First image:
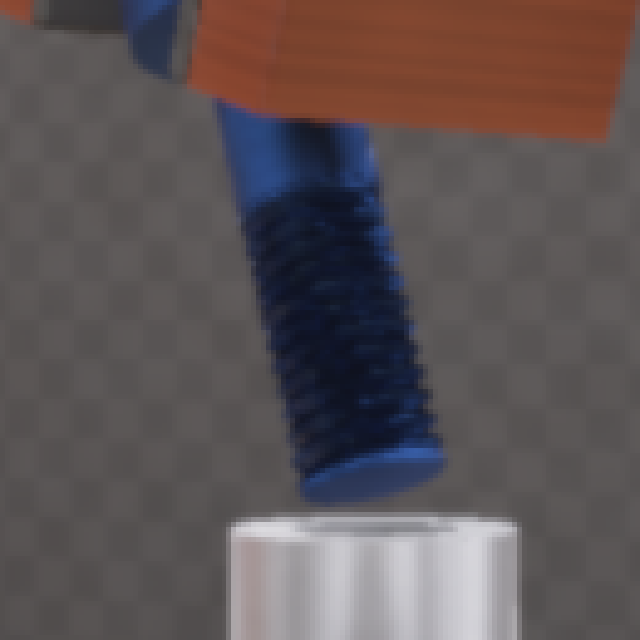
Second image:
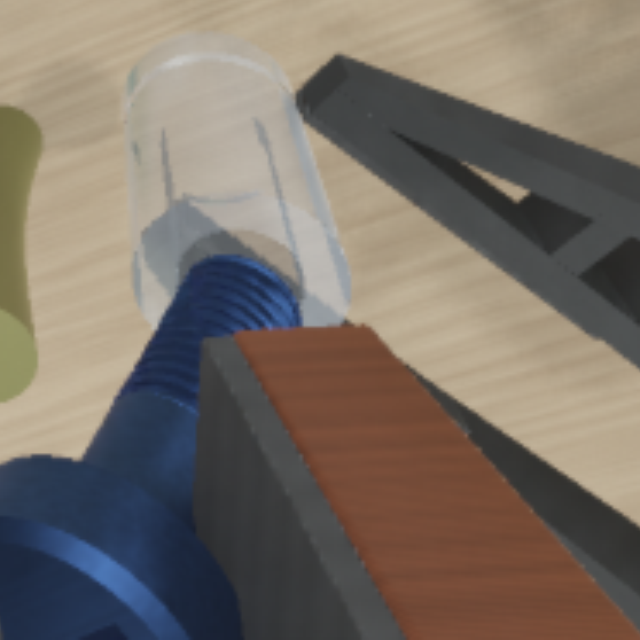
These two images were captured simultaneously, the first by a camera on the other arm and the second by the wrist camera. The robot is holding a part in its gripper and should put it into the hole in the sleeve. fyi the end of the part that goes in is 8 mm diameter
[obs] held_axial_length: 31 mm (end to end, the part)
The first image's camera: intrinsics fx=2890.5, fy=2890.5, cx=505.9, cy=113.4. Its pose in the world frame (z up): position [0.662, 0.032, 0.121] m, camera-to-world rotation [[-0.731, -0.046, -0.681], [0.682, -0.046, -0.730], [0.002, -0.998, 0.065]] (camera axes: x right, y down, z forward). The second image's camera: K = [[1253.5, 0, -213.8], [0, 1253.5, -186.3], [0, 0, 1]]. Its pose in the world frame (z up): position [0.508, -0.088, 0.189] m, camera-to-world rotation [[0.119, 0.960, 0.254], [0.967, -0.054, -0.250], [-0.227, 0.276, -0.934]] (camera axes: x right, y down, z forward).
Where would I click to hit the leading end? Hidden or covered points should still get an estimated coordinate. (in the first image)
(374, 483)
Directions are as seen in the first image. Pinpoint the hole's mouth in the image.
(374, 528)
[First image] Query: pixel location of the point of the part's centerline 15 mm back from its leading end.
(312, 212)
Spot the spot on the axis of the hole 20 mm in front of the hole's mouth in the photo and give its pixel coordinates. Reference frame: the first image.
(376, 136)
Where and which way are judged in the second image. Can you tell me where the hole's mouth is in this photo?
(239, 282)
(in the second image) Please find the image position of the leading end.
(243, 303)
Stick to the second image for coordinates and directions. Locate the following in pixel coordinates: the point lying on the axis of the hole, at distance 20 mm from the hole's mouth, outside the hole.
(281, 513)
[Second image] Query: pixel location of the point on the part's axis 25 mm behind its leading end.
(107, 574)
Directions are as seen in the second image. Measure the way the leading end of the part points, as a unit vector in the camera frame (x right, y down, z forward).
[0.57, -0.26, 0.78]
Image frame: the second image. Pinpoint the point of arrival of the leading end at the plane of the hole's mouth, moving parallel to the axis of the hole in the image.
(239, 282)
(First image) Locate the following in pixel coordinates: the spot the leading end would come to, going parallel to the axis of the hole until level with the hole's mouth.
(374, 528)
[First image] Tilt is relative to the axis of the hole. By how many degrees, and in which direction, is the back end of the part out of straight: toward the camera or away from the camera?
18°, away from the camera
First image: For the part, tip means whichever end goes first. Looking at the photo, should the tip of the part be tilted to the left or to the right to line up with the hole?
To the left.
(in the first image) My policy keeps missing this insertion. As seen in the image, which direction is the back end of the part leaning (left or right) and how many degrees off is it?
Left, 13 degrees
